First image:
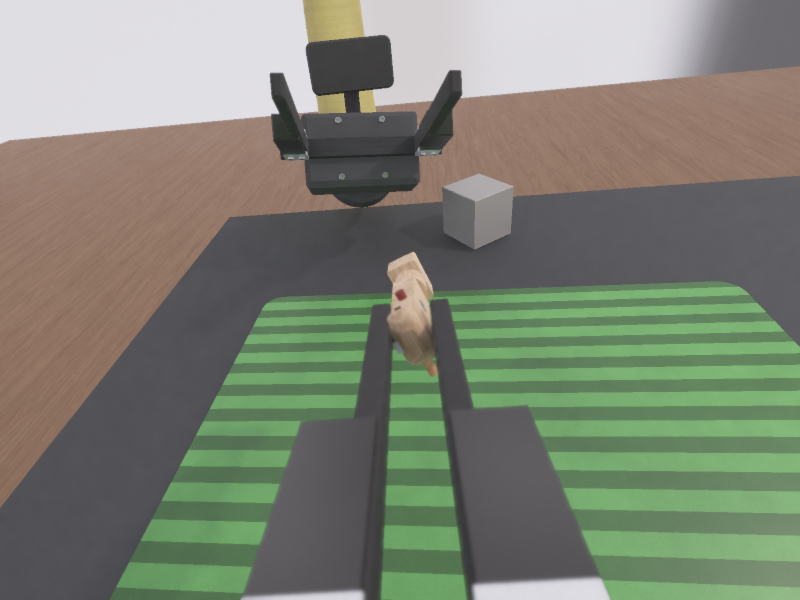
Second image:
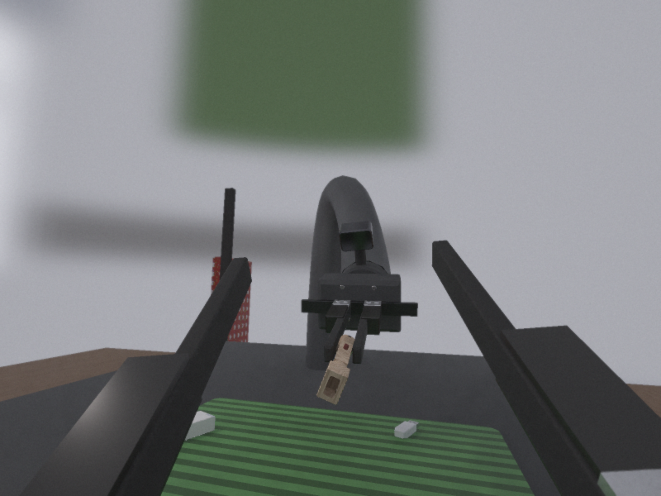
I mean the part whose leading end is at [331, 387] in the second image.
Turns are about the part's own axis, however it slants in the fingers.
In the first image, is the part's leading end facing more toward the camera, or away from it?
Away
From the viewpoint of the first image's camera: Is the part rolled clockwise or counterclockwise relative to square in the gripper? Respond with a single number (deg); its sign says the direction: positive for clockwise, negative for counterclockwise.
-22
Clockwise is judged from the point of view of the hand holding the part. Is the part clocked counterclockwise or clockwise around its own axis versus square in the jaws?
Counterclockwise
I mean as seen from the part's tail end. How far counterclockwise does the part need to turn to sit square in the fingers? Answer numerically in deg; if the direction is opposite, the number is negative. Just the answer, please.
-22
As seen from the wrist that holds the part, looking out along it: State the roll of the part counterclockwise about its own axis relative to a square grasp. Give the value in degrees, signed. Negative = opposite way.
+22
